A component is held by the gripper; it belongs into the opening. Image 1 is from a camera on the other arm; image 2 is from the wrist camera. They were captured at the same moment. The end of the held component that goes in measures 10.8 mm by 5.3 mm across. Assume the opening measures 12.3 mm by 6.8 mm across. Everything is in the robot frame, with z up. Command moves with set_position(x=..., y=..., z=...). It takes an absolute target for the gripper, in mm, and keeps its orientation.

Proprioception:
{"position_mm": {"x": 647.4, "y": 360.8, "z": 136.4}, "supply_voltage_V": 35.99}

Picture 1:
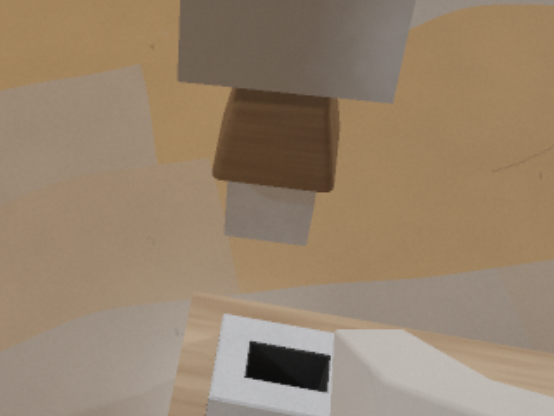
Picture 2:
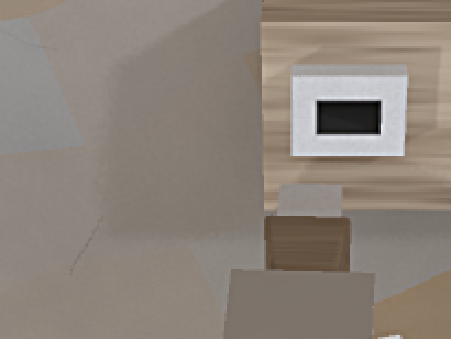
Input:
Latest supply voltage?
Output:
35.99 V
